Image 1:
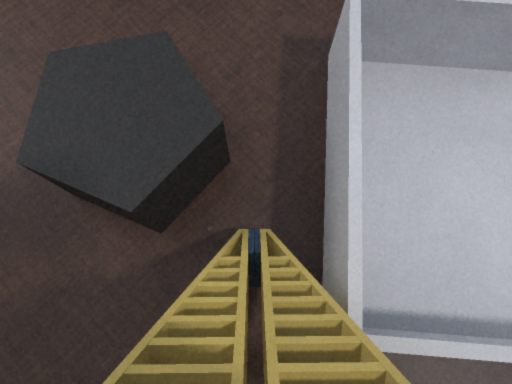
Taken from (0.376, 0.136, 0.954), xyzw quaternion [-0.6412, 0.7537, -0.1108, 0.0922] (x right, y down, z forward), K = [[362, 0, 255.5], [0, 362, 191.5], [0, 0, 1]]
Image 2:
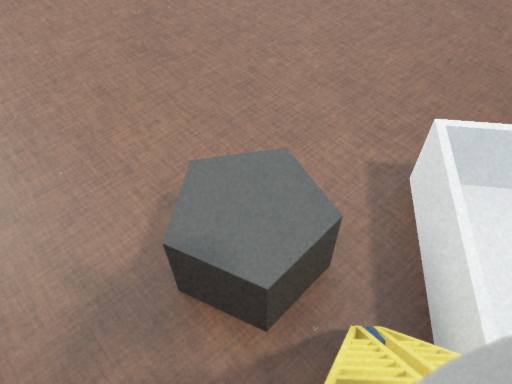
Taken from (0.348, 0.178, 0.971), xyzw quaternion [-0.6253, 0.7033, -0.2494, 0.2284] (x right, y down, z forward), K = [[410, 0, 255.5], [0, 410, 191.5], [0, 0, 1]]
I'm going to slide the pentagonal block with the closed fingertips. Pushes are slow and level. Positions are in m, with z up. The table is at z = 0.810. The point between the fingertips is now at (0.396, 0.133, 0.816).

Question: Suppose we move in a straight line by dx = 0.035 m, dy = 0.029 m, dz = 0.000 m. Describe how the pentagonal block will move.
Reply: It slides along with almost no turn.

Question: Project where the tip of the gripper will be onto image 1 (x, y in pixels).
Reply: (170, 171)

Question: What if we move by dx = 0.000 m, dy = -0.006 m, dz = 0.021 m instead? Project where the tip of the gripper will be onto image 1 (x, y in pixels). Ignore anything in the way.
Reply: (273, 233)

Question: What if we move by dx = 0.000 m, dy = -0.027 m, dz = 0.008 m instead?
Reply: (328, 230)

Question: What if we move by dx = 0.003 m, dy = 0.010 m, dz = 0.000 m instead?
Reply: (228, 242)

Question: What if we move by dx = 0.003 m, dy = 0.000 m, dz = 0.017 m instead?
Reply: (253, 231)

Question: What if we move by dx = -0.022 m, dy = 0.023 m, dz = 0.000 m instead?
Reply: (201, 316)
